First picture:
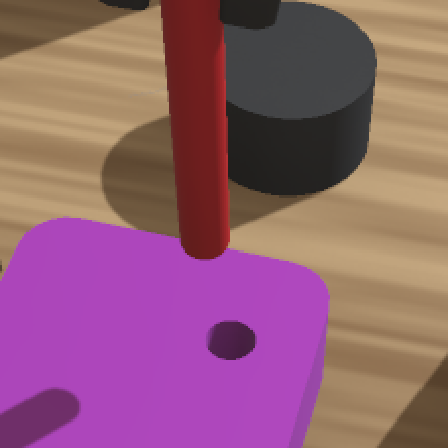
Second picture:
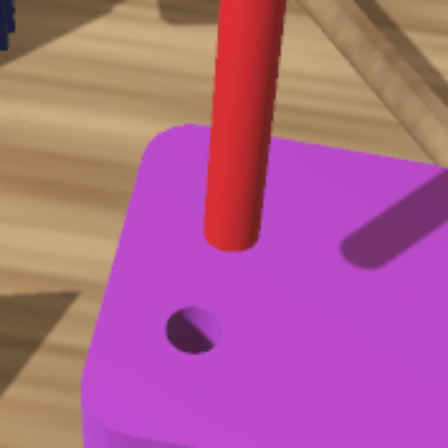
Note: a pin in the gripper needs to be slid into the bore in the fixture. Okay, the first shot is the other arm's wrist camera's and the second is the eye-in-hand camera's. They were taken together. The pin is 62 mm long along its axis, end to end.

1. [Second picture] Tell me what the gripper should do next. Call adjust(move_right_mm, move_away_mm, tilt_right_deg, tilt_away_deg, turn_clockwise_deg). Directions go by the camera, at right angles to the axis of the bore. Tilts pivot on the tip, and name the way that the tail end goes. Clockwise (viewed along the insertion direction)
adjust(-3.3, 0.2, 0, -8, 0)
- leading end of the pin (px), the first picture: (205, 238)
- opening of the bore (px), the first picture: (230, 340)
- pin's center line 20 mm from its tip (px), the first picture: (199, 139)
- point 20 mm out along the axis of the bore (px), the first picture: (230, 243)
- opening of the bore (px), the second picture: (193, 330)
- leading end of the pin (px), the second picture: (231, 232)
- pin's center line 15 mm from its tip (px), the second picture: (241, 127)
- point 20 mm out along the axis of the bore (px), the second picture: (202, 229)
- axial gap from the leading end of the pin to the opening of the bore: 20.1 mm
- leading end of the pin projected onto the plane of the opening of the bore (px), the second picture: (220, 333)
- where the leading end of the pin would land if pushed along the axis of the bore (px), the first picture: (207, 336)
